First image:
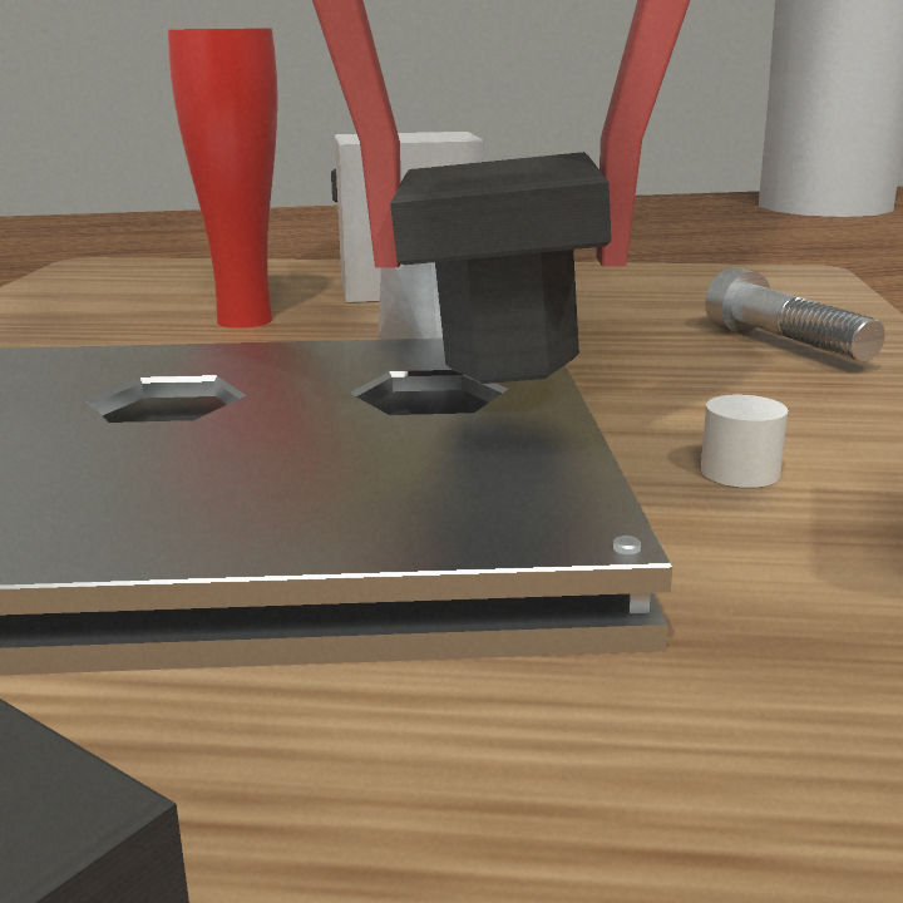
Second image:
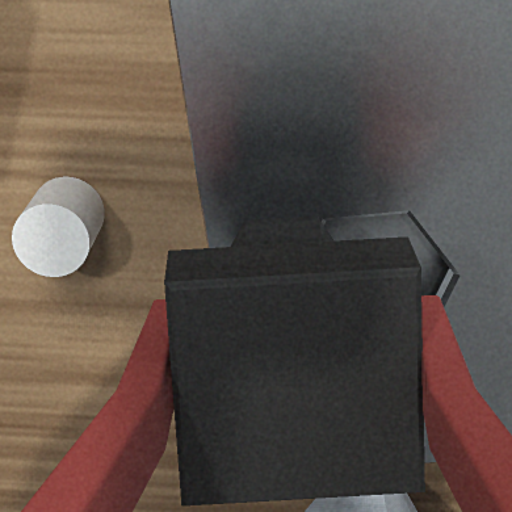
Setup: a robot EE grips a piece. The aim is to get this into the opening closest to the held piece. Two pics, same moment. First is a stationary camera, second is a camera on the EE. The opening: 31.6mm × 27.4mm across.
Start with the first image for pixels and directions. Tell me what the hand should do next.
Tilt the piece's rear end 5.2 deg right, pivoting on its leading end. Turn it 4.8 deg counterclockwise, as seen from its rear end. Move the piece 17 mm left and 7 mm to the far side. Then guide it straight in.
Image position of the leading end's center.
(512, 364)
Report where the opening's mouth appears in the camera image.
(429, 390)
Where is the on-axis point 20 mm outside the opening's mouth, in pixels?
(427, 298)
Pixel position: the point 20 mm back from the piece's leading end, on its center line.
(504, 268)
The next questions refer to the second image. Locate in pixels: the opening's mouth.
(374, 282)
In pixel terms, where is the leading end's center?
(283, 272)
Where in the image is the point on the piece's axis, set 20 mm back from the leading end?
(290, 328)
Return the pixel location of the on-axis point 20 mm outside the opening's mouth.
(381, 338)
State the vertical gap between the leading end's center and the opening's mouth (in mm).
8
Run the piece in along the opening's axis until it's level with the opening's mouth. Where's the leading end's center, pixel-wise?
(284, 253)
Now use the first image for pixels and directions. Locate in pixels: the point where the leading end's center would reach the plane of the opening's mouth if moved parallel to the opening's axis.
(512, 401)
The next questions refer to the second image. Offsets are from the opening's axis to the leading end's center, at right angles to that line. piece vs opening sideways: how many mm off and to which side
17 mm, left
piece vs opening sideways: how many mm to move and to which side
17 mm, right
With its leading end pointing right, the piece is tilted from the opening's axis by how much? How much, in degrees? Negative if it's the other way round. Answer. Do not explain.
-5.2
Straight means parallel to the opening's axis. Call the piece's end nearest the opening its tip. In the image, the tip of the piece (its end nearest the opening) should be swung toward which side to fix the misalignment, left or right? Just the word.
right
